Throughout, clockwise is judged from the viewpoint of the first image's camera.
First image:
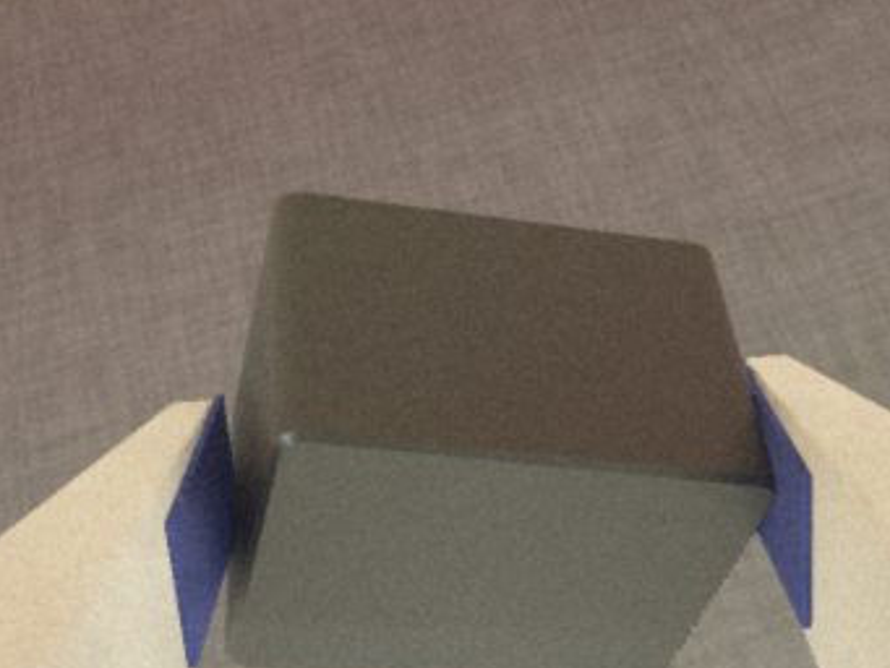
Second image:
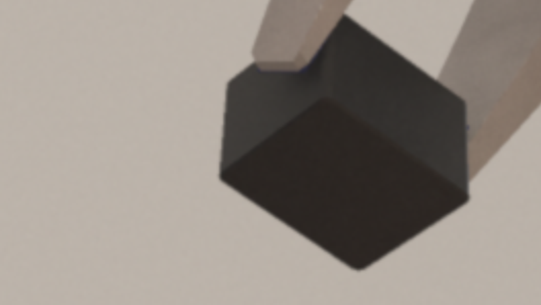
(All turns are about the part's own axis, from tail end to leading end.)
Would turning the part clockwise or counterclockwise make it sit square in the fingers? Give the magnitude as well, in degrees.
18 degrees counterclockwise
